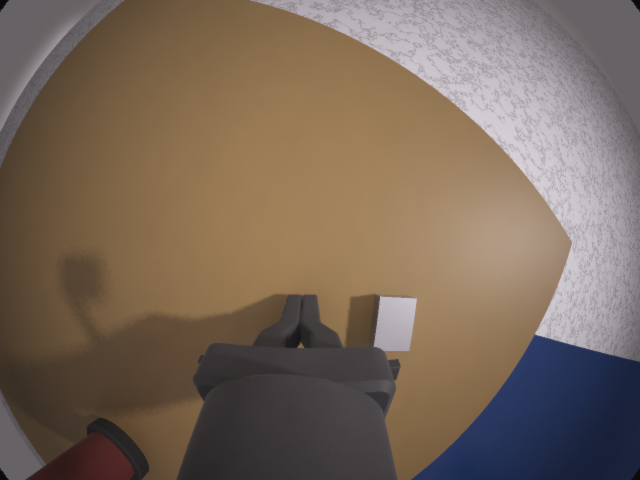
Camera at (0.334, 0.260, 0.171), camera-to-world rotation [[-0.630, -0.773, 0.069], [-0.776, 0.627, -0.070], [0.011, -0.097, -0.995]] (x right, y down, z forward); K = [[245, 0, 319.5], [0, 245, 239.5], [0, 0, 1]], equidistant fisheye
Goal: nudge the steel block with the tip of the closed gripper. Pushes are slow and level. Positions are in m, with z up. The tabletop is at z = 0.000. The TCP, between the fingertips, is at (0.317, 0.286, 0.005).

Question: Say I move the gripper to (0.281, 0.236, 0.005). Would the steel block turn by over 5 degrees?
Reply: Yes

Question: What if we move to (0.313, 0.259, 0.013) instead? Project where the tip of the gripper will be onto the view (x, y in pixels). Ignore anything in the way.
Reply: (338, 287)
